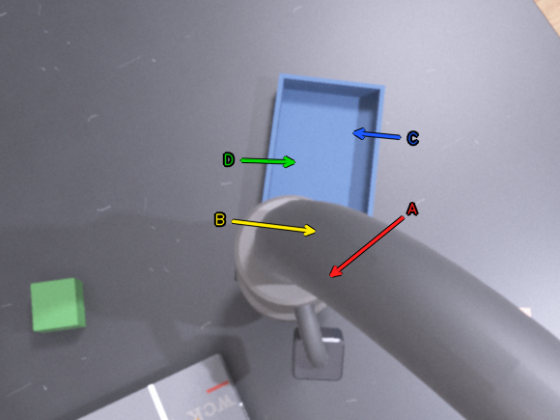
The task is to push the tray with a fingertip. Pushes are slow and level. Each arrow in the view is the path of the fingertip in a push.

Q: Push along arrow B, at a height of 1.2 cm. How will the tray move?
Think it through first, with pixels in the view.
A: The push goes from (233, 221) to (313, 231).
In the view, it goes mostly right.
The center of mass is at (322, 164).
The push's line passes below the center of mass.
Pushing right, below the center of mass, turns it counterclockwise.
Answer: It slides, and turns counterclockwise by about 25° (seen from above).
